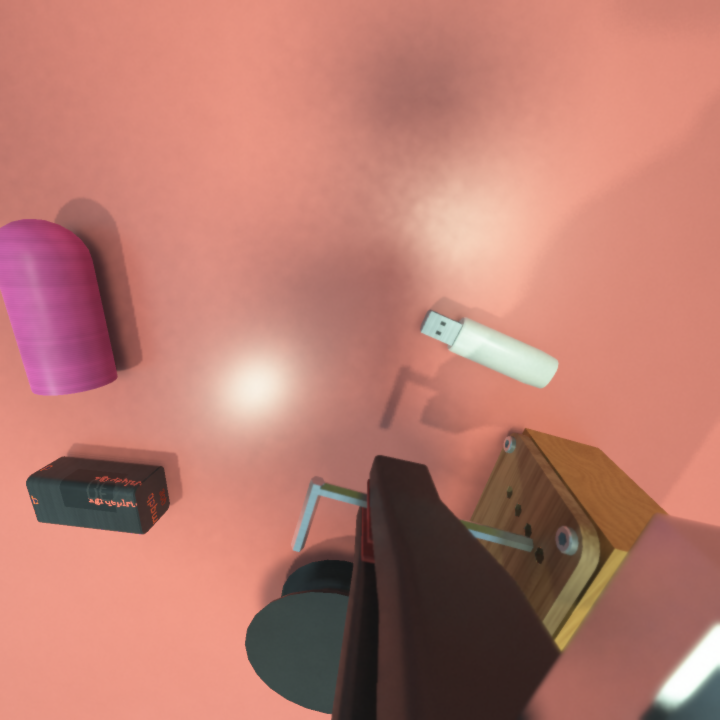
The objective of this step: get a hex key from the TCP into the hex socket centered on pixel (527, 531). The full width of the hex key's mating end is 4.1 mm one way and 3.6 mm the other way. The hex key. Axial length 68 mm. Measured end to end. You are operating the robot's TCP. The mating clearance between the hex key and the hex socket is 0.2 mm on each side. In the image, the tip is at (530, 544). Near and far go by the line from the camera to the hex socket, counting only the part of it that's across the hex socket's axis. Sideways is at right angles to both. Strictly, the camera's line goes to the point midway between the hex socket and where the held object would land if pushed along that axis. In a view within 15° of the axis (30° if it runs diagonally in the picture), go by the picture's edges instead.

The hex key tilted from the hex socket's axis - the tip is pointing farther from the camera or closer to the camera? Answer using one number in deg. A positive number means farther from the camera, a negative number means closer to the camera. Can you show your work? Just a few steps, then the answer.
If it were straight, the hex key would be seen about 61° from end-on
It's seen about 56° from end-on
Its tail end leans 61 - 56 = 5° closer to the camera, so its tip points farther from the camera
So: 5
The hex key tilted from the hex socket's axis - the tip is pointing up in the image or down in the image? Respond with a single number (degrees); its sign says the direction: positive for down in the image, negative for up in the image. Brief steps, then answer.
Tip at (530, 544)
50 mm back along its center line: (369, 501)
If it were straight, that would be at (368, 499)
The difference has a component of 1.0 px down in the image
At about 3.66 px/mm, that's 1.0 / 3.66 = 0.3 mm
Its tail end leans asin(0.3 / 50) = 0° that way
So: 0
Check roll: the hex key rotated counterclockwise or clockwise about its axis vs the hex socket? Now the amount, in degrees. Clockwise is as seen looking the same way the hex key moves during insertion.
Can't tell exactly from this view: probably between 12 degrees clockwise and 19 degrees counterclockwise. A closer look or another angle would help.
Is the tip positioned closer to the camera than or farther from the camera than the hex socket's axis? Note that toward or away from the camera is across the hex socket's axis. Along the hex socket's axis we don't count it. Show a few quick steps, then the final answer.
Tip at (530, 544), hex socket at (527, 531)
Gap along the axis ≈ 0.3 mm
Pushed straight in, it lands at (531, 544)
Its miss has a component of 4.4 px closer to the camera
Scale that way ≈ 1.86 px/mm
Offset = 4.4 / 1.86 = 2.4 mm
So: closer
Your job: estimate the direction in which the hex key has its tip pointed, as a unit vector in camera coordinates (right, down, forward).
[0.95, 0.29, 0.07]
